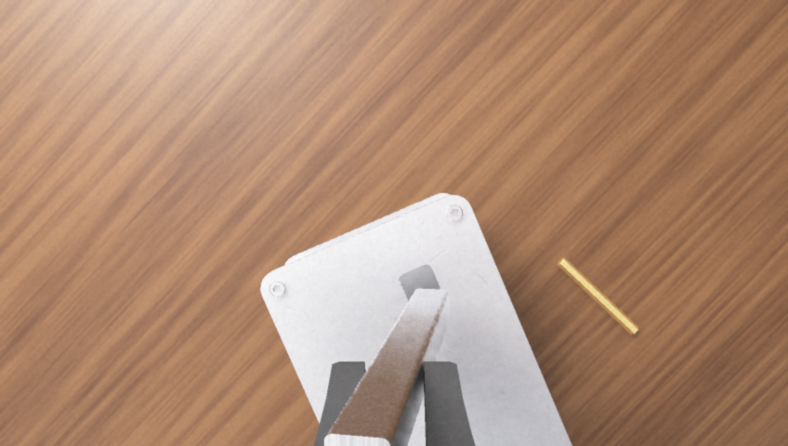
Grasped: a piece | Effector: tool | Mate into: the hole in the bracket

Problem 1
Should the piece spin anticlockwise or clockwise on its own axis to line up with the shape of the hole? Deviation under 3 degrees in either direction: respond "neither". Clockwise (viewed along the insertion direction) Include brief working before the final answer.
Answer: Across its tip, its midline runs from (414, 305) to (449, 306)
Matched to the hole, that would run from (415, 312) to (448, 300)
So it's rolled about 23° clockwise
Answer: anticlockwise
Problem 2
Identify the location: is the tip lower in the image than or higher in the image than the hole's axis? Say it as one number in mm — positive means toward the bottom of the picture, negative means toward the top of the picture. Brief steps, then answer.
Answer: Tip at (431, 306), hole at (420, 285)
Gap along the axis ≈ 23.8 mm
Pushed straight in, it lands at (427, 291)
Its miss has a component of 6.1 px toward the bottom of the picture
Scale that way ≈ 3.16 px/mm
Offset = 6.1 / 3.16 = 1.9 mm
Answer: 1.9
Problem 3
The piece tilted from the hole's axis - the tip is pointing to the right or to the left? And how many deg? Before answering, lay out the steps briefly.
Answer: Tip at (431, 306)
50 mm back along its center line: (400, 373)
If it were straight, that would be at (447, 355)
The difference has a component of 45.9 px to the left
At about 5.06 px/mm, that's 45.9 / 5.06 = 9.1 mm
Its tail end leans asin(9.1 / 50) = 10° that way, so its tip points to the right
Answer: right, 10 degrees
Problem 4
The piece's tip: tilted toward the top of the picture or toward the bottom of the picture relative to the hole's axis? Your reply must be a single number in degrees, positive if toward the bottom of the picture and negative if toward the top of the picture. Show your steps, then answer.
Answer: Tip at (431, 306)
50 mm back along its center line: (400, 373)
If it were straight, that would be at (447, 355)
The difference has a component of 19.5 px toward the bottom of the picture
At about 4.97 px/mm, that's 19.5 / 4.97 = 3.9 mm
Its tail end leans asin(3.9 / 50) = 4° that way, so its tip points toward the top of the picture
Answer: -4
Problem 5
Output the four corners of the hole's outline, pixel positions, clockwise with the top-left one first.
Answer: (397, 276), (429, 262), (443, 294), (410, 308)
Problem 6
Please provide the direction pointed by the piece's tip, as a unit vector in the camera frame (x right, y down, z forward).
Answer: [0.18, -0.14, 0.97]
